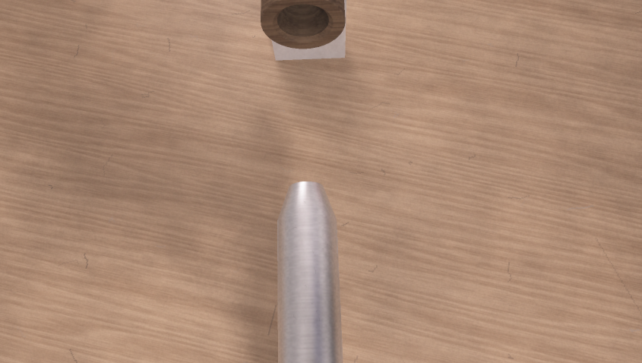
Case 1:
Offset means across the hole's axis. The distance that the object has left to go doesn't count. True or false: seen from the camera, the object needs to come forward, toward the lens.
False

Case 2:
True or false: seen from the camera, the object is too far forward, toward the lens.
True

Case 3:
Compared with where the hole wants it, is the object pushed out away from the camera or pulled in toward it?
Pulled in
